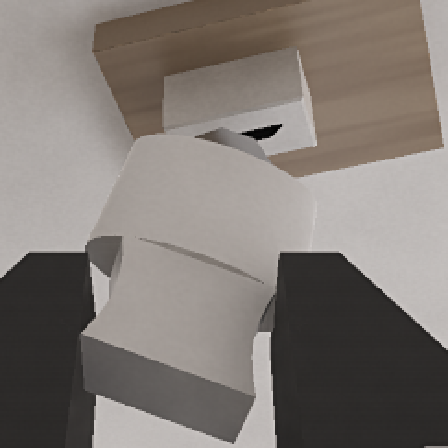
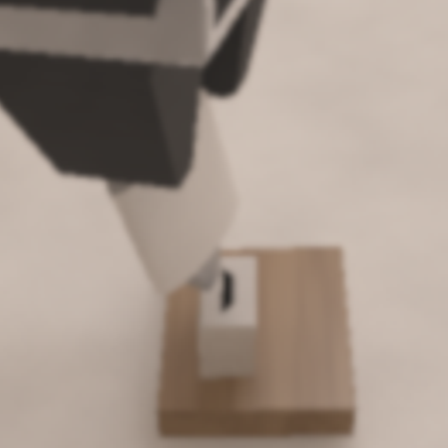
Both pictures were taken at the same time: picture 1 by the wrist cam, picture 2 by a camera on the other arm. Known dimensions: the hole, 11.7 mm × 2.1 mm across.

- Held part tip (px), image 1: x=237, y=135
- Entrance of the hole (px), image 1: x=241, y=138
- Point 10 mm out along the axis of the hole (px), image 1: x=244, y=193
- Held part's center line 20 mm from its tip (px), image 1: x=209, y=227
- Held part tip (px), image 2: x=214, y=281
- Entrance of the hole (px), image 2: x=227, y=290
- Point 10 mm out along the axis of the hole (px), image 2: x=227, y=238
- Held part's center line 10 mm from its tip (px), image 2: x=196, y=237
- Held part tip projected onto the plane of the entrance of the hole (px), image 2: x=214, y=290
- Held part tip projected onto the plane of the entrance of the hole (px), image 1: x=237, y=126
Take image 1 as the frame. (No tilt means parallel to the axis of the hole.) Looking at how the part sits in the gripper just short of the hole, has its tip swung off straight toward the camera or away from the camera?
Its tip has swung 13° away from the camera.
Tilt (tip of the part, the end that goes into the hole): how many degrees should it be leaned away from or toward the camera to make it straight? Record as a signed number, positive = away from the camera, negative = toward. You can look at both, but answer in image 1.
-13°
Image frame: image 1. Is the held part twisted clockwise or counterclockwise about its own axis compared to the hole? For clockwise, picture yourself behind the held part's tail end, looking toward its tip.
Clockwise
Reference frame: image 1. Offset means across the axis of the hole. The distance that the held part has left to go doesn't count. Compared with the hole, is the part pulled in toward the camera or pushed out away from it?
Pulled in
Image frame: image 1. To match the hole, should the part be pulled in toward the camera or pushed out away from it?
Pushed out
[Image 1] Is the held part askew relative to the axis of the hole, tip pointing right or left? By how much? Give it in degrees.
11 degrees right
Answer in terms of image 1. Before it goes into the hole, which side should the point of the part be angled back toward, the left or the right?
It should be angled back toward the left.
